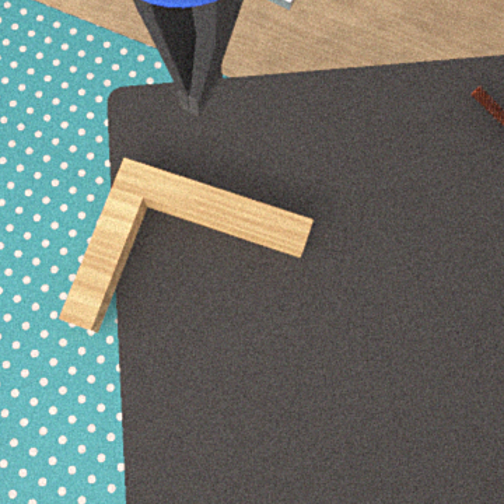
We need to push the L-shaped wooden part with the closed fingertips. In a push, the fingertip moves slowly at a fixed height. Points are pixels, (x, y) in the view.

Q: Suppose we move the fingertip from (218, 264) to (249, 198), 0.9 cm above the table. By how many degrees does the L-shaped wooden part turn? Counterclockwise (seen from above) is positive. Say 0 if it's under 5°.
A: 24
